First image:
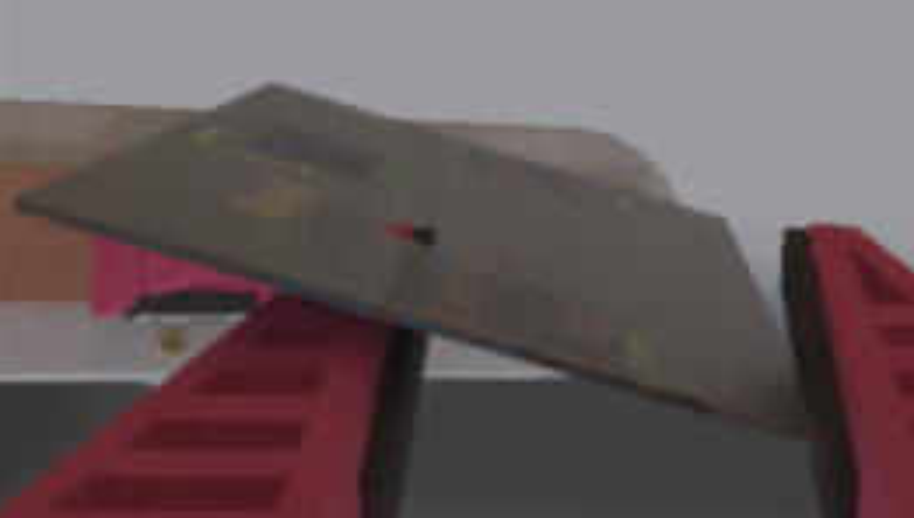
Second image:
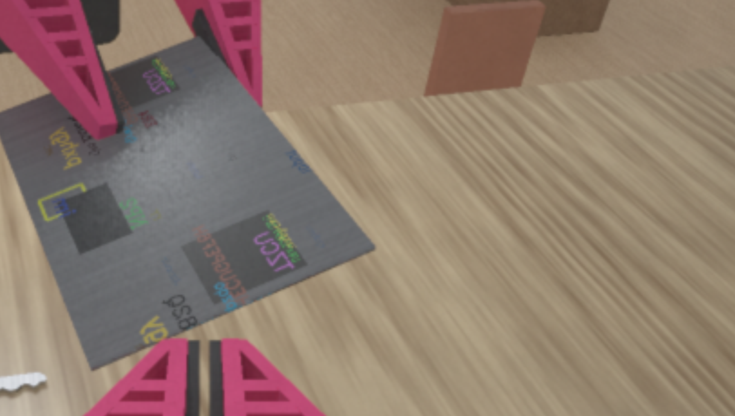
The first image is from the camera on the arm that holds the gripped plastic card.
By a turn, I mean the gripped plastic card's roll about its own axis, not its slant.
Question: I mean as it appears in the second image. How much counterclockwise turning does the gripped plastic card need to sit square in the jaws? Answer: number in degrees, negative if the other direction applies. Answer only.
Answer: -17.0
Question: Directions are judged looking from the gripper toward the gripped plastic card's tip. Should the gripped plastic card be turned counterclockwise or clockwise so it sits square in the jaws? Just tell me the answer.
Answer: counterclockwise
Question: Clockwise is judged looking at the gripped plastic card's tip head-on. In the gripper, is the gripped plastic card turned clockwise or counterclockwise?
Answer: counterclockwise
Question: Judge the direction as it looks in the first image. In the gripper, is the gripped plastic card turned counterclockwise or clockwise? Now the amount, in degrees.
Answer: 17.0 degrees clockwise
